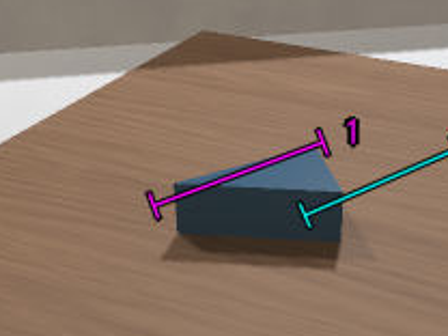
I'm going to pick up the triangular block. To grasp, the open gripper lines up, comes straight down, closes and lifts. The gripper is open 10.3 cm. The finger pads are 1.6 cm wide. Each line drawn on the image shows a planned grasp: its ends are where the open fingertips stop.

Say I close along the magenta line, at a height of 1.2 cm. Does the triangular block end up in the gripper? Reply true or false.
false
